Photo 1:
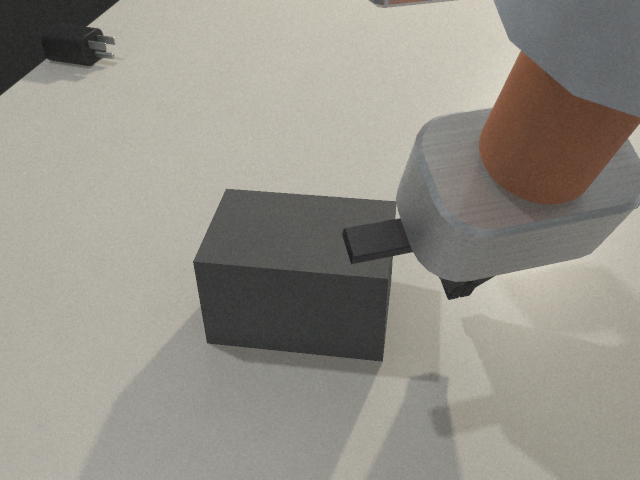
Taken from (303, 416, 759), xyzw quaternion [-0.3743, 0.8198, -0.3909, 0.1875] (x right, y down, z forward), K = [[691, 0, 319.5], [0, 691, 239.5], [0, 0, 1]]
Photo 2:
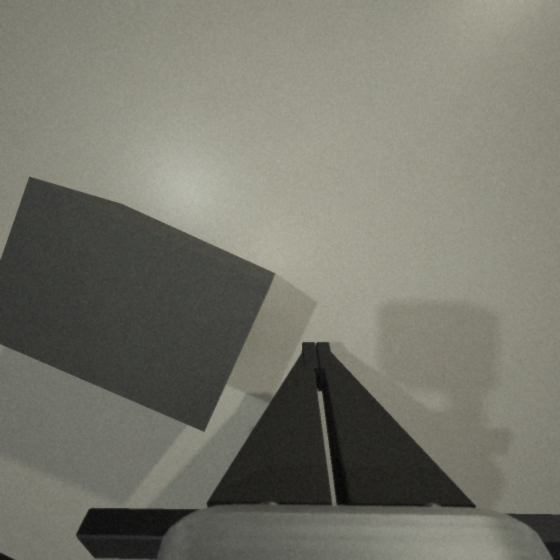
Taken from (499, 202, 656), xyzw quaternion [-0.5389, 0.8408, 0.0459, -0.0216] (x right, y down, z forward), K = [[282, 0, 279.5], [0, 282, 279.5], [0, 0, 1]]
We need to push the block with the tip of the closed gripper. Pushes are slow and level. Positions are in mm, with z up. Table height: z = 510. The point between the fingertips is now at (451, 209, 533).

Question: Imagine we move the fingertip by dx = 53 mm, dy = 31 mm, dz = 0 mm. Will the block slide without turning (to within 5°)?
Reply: No.

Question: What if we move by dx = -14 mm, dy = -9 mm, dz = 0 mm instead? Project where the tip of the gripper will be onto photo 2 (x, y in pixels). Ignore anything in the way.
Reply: (345, 373)

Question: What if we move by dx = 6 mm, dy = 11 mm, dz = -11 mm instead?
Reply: (287, 344)
